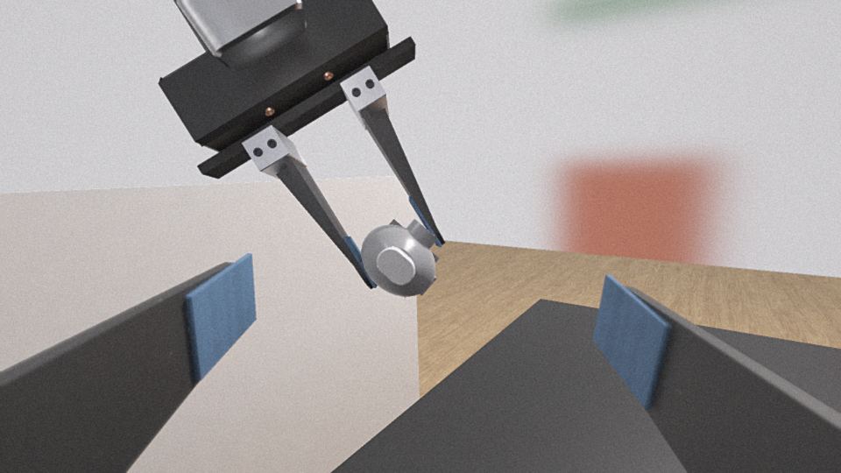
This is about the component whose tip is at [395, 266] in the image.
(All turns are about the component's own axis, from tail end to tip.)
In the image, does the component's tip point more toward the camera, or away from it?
Toward

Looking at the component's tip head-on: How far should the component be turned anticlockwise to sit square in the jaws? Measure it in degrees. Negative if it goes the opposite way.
-17
